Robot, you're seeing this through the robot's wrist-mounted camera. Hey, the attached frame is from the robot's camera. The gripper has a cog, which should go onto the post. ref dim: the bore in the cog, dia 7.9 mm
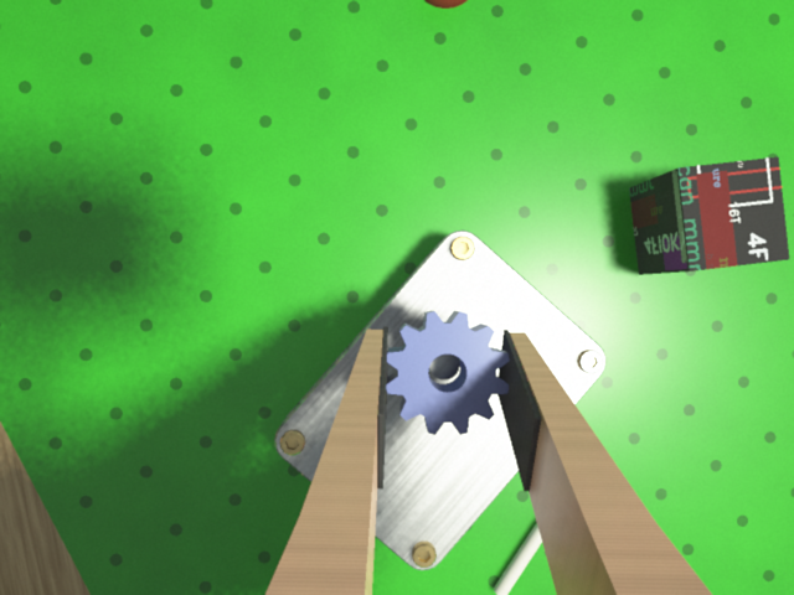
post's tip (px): (444, 364)
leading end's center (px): (442, 366)
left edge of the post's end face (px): (429, 364)
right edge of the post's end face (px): (460, 364)
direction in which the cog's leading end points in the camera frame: [0.00, 0.00, 1.00]
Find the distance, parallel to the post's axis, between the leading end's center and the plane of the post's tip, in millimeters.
Hard to tell from nearly end-on: probably 0 to 5 mm. A side view would settle it.
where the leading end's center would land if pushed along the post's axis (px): (441, 364)
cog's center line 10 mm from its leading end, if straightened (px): (449, 372)
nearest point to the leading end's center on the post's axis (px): (446, 366)
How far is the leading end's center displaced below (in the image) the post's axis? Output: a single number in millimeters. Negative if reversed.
0
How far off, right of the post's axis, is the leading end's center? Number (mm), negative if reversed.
-1
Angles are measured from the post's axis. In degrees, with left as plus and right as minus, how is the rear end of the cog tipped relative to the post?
+3°
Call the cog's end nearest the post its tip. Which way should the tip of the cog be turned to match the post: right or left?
Left
